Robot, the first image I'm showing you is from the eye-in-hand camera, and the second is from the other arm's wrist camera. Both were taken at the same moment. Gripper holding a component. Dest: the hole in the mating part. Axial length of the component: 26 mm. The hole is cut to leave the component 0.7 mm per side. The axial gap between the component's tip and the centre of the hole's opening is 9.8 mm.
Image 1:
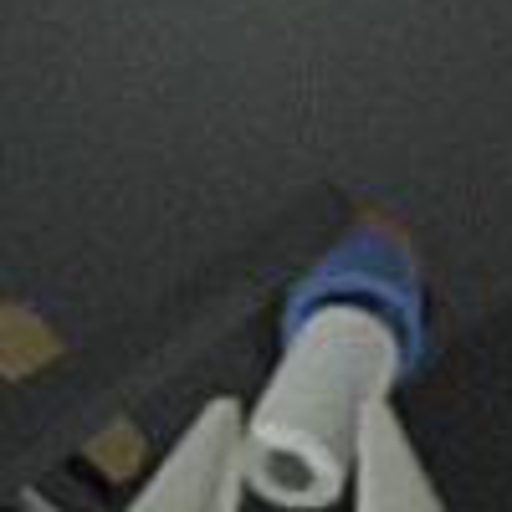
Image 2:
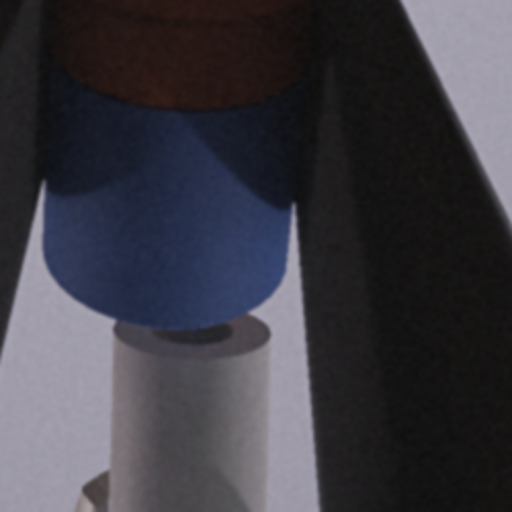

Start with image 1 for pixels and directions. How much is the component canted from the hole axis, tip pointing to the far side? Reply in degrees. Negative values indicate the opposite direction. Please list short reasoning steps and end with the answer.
Tip at [349, 347]
20 mm back along its center line: [302, 439]
If it were straight, that would be at [346, 422]
The difference has a component of 24.2 px to the far side
At about 6.44 px/mm, that's 24.2 / 6.44 = 3.8 mm
Its back end leans asin(3.8 / 20) = 11° that way, so its tip points to the near side
=> -11

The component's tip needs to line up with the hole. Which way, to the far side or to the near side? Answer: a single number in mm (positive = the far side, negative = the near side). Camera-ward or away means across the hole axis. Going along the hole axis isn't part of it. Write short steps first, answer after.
Image 1: tip at [349, 347], hole at [352, 338]
Image 2: tip at [191, 329], hole at [164, 250]
Let g be the gap along the axis, d the offset away from image 1's camera, and s the offset to the right in image 1
s ≈ -0.3 mm
In image 1 it looks 1.4 mm out along the axis: 0.47 g + 0.88 d = 1.4
In image 2 it looks 6.7 mm out along the axis: 0.81 g + 0.39 d - 0.43 s = 6.7
Solving: g = 9.9 mm, d = -3.7 mm
=> 3.7

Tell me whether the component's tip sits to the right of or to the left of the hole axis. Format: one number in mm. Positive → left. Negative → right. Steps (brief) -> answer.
Tip at [349, 347], hole at [352, 338]
Gap along the axis ≈ 9.8 mm
Pushed straight in, it lands at [351, 316]
Its miss has a component of 2.0 px left
Scale that way ≈ 6.63 px/mm
Offset = 2.0 / 6.63 = 0.3 mm
=> 0.3

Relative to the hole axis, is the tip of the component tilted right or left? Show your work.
Tip at [349, 347]
20 mm back along its center line: [302, 439]
If it were straight, that would be at [346, 422]
The difference has a component of 43.3 px left
At about 7.76 px/mm, that's 43.3 / 7.76 = 5.6 mm
Its back end leans asin(5.6 / 20) = 16° that way, so its tip points right
=> right
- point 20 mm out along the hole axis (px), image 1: [349, 406]
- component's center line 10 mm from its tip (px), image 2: [189, 440]
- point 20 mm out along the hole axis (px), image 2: [151, 435]
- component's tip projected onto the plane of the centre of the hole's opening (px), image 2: [199, 237]
